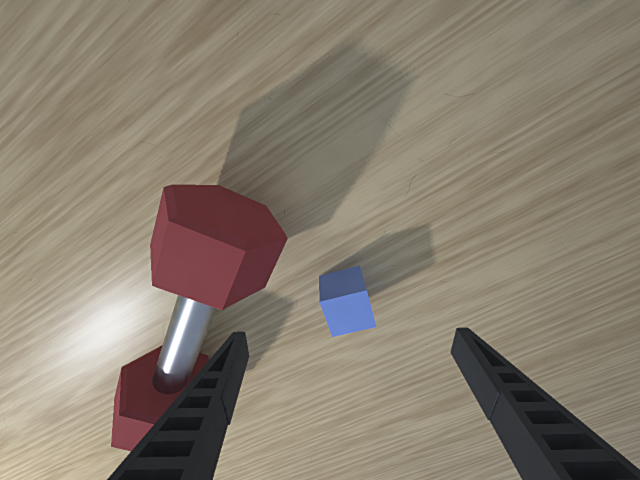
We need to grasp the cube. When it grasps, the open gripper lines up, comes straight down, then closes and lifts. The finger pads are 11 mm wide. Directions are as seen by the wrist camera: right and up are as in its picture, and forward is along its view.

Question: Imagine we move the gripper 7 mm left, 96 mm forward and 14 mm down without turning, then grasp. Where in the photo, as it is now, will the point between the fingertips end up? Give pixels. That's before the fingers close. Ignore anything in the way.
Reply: (325, 311)

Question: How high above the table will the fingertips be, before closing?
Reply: 16 mm

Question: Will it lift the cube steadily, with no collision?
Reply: Yes.

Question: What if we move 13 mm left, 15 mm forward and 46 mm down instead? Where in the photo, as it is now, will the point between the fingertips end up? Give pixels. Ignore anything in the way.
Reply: (313, 440)

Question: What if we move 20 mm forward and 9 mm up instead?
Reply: (345, 302)

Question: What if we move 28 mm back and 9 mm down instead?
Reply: (362, 423)

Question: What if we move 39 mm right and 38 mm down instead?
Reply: (461, 451)

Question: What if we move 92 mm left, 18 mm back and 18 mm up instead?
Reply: (34, 301)

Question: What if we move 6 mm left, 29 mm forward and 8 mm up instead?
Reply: (330, 301)

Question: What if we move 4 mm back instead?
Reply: (351, 346)
